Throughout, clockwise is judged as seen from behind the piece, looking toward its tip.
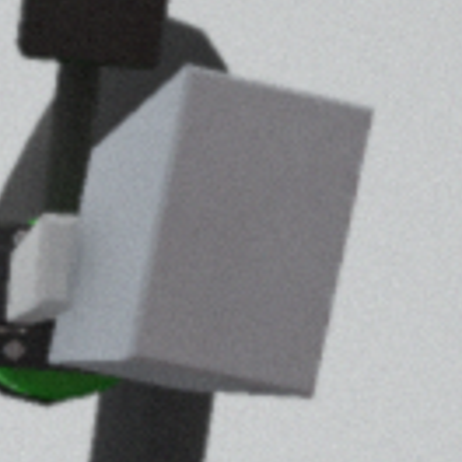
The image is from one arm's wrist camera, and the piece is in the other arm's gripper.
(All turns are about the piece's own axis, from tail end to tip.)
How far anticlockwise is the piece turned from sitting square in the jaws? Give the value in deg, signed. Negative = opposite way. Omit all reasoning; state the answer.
7

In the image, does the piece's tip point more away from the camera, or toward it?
Toward

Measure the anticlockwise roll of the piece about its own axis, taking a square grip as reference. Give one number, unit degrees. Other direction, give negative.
7
